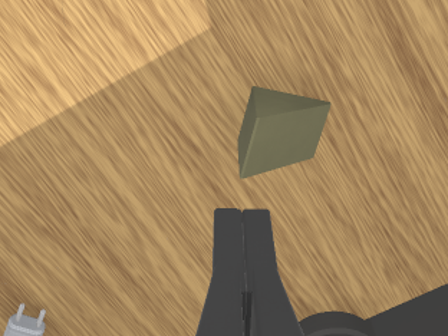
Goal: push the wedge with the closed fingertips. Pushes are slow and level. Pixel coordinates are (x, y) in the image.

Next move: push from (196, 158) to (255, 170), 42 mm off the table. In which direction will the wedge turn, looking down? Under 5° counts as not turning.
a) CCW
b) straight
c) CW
a
